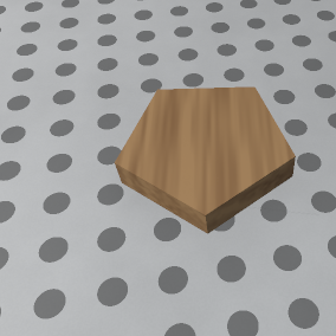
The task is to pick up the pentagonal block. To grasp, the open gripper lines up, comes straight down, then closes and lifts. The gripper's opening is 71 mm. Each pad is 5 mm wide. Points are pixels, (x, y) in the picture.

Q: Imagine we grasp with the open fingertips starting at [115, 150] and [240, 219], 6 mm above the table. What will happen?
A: It's held firmly, and lifts cleanly.
